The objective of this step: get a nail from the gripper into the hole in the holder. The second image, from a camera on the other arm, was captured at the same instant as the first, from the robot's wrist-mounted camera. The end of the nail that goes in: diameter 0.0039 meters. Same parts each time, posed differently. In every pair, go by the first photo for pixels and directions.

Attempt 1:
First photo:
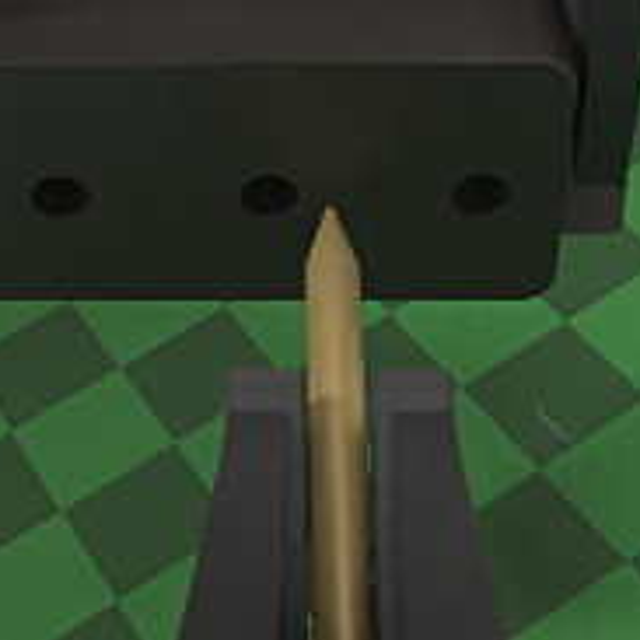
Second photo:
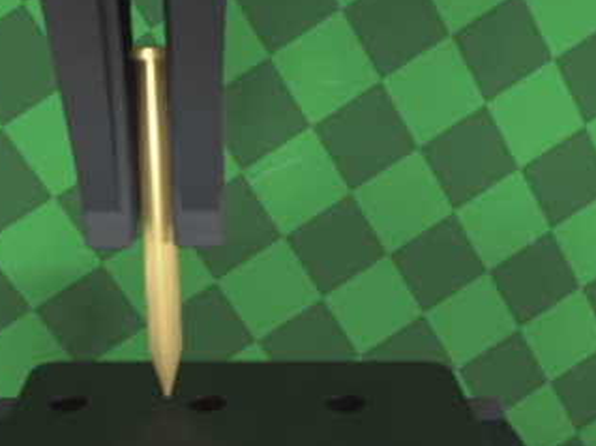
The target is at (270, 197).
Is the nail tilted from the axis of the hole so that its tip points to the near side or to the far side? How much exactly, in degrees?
2 degrees to the near side

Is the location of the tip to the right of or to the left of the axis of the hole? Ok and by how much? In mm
5 mm right

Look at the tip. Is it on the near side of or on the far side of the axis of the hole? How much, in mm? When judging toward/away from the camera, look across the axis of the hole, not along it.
1 mm to the far side

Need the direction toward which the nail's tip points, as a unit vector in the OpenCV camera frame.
[0.00, -0.69, 0.73]

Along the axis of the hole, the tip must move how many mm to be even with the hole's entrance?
1 mm

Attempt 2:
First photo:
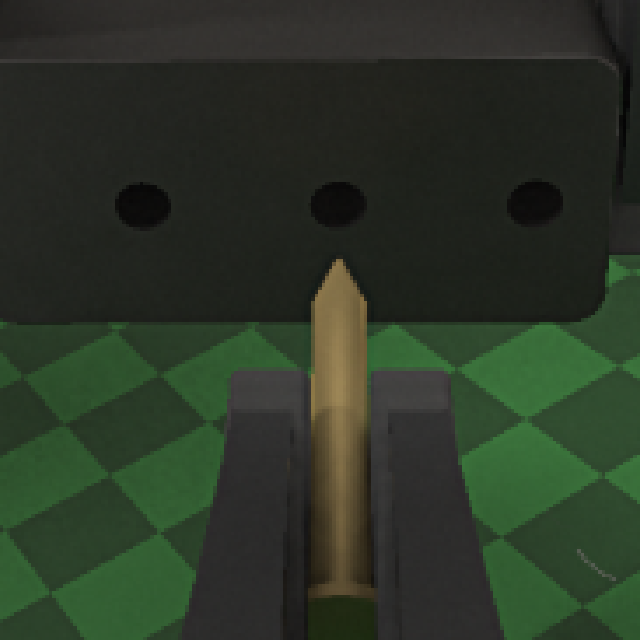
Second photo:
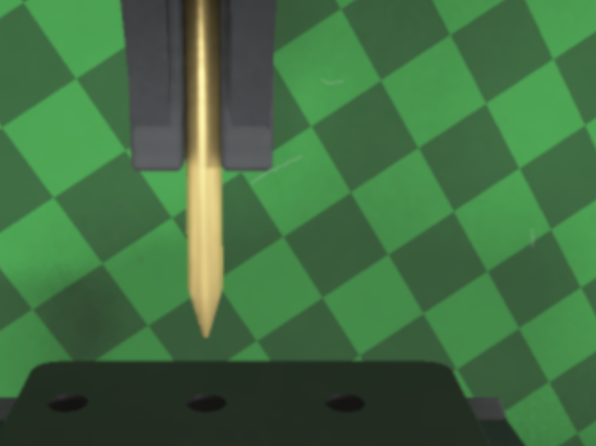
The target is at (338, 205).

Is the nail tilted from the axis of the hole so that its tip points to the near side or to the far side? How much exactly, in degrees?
0 degrees

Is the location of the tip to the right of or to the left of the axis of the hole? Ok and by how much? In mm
0 mm

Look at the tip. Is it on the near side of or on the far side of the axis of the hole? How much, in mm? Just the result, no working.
0 mm

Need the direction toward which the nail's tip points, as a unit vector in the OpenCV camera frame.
[0.03, -0.47, 0.88]

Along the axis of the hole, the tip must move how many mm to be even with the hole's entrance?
8 mm

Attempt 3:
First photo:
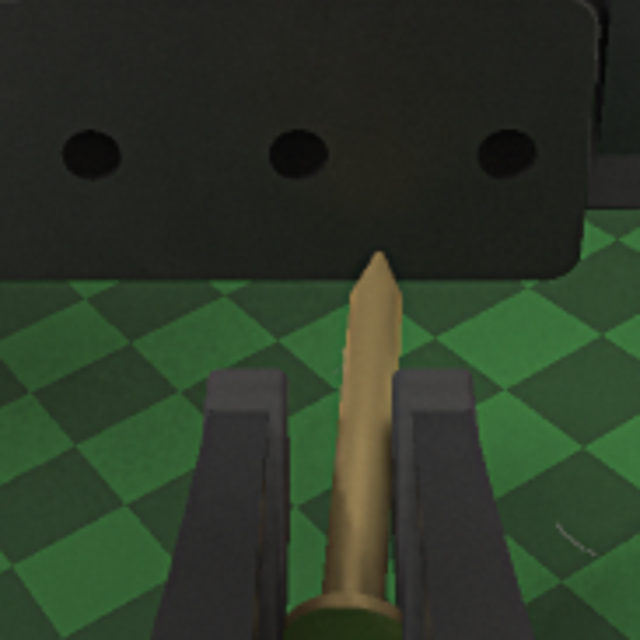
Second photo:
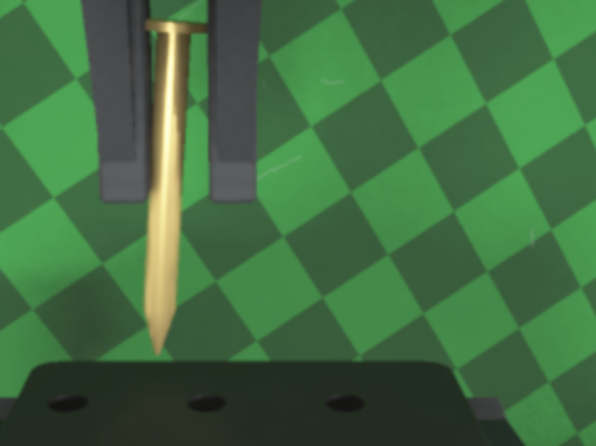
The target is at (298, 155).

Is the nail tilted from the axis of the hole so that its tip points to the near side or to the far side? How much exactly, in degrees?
2 degrees to the near side

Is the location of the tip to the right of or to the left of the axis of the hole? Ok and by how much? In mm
6 mm right

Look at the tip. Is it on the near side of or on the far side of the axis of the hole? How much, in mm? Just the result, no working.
7 mm to the far side

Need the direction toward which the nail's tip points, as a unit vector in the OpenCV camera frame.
[0.10, -0.51, 0.86]

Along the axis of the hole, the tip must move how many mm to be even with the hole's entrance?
3 mm

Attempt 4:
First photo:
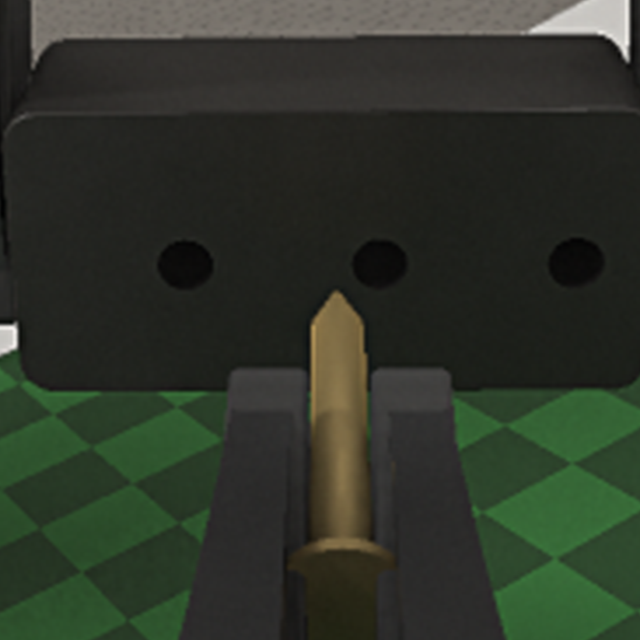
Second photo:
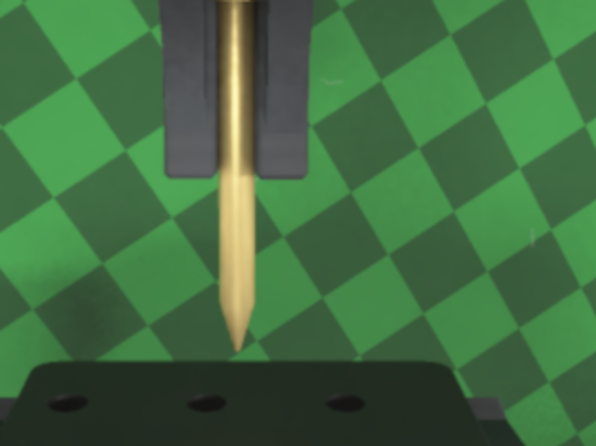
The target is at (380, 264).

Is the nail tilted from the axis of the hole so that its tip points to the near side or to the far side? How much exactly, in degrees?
0 degrees

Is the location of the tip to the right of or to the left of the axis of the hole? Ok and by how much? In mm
4 mm left

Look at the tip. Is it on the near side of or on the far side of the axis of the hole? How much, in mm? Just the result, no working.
1 mm to the near side

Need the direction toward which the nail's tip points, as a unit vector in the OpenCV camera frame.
[0.03, -0.34, 0.94]

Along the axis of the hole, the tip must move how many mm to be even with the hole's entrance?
7 mm

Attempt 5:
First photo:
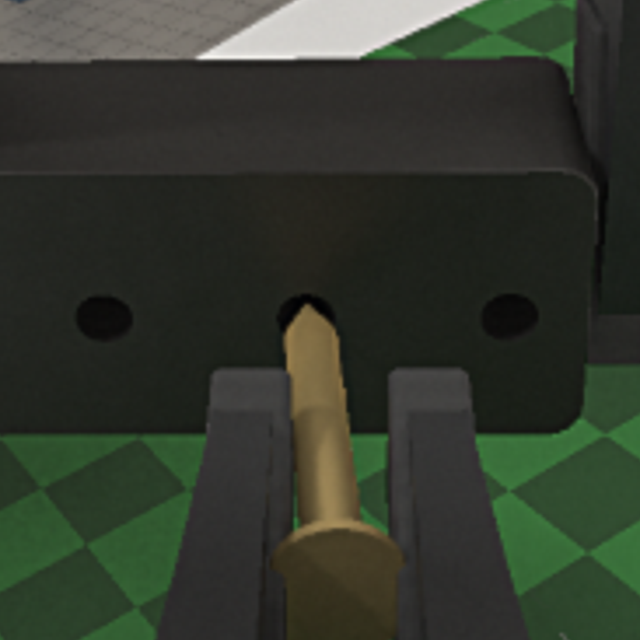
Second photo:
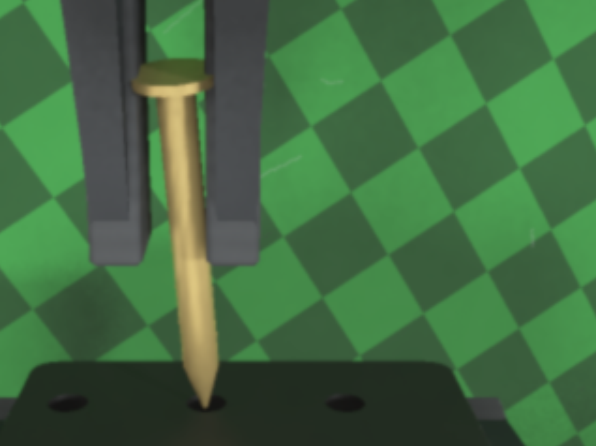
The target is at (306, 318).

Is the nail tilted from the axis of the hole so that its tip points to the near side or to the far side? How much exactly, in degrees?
12 degrees to the far side

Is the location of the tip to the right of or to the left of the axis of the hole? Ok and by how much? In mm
0 mm

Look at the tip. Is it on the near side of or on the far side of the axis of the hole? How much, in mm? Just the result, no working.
1 mm to the near side

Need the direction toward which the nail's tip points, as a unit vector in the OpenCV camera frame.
[-0.02, -0.29, 0.96]

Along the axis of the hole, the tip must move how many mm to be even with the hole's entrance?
0 mm
